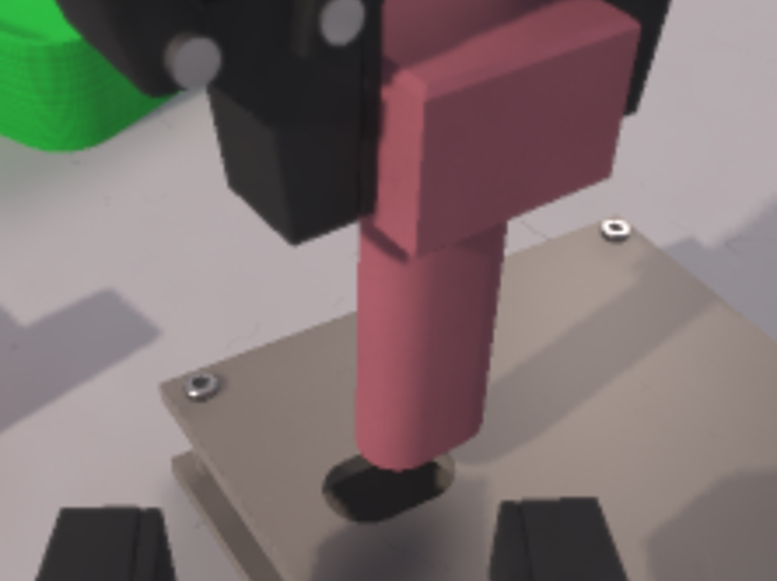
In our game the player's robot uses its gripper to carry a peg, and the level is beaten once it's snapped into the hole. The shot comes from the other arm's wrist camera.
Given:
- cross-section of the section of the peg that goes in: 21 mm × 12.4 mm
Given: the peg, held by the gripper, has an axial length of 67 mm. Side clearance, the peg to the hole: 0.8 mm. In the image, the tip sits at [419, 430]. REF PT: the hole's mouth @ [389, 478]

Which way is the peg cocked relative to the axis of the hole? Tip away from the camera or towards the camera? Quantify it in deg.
0 deg
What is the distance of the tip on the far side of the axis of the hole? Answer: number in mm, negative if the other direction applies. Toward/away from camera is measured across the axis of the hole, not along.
-0.1
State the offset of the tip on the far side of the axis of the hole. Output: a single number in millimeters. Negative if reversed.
-0.1
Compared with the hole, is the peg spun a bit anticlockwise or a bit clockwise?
anticlockwise
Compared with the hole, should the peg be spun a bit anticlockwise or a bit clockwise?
clockwise
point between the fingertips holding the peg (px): [443, 145]
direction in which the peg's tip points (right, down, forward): [-0.03, 0.69, 0.72]
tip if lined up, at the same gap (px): [392, 428]
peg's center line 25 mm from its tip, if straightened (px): [429, 303]
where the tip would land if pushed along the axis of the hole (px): [415, 481]
